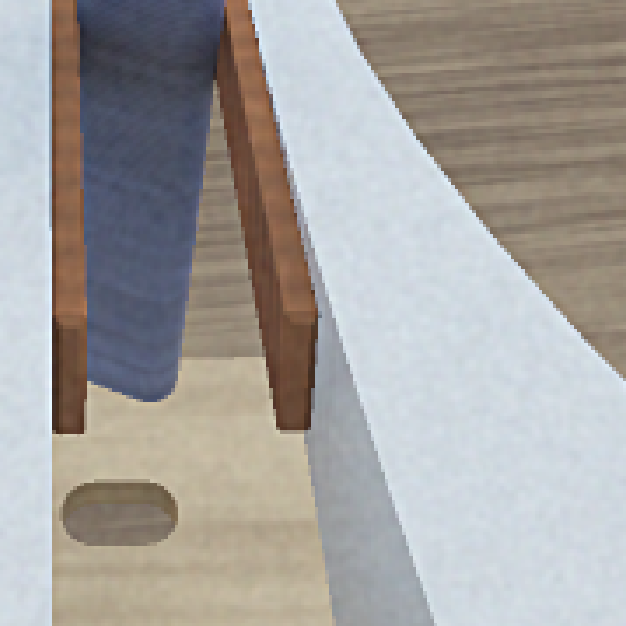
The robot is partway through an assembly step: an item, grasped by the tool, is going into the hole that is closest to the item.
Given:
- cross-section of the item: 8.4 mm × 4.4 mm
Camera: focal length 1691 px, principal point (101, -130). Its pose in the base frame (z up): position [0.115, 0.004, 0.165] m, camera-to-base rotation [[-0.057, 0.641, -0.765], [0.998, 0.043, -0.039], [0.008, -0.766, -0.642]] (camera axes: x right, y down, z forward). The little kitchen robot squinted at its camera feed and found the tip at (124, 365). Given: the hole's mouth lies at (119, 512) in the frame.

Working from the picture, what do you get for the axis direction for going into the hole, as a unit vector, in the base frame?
[0.00, 0.00, -1.00]

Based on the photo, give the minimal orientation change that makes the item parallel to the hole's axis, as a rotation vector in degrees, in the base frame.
[1, -9, 0]

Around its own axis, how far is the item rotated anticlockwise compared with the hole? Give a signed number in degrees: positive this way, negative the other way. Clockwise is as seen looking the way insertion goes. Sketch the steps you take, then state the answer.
Across its tip, its midline runs from (73, 347) to (176, 384)
Matched to the hole, that would run from (70, 366) to (179, 365)
So it's rolled about 22° clockwise
So: -22

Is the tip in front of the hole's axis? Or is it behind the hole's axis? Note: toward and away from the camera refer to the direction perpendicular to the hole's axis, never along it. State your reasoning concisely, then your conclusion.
Tip at (124, 365), hole at (119, 512)
Gap along the axis ≈ 16.7 mm
Pushed straight in, it lands at (121, 483)
Its miss has a component of 29.7 px away from the viewer
Scale that way ≈ 11.3 px/mm
Offset = 29.7 / 11.3 = 2.6 mm
So: Behind

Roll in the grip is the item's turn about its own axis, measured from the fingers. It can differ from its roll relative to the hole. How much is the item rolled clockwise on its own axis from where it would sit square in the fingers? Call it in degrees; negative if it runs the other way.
22

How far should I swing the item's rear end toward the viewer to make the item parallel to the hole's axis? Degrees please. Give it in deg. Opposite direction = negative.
-9

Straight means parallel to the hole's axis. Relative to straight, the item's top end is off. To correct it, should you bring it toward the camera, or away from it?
away

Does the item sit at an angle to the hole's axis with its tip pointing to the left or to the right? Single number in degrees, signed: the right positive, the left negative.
-1

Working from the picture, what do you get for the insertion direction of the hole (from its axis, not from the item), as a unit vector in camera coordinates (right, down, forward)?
[-0.01, 0.77, 0.64]

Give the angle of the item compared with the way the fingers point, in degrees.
65°

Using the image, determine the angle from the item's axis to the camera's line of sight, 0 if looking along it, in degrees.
25°

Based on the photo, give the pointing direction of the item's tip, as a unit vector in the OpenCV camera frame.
[-0.02, 0.66, 0.75]

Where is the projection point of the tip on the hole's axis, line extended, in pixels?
(123, 396)

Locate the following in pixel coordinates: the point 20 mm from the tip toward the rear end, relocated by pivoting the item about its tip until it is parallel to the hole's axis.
(129, 197)
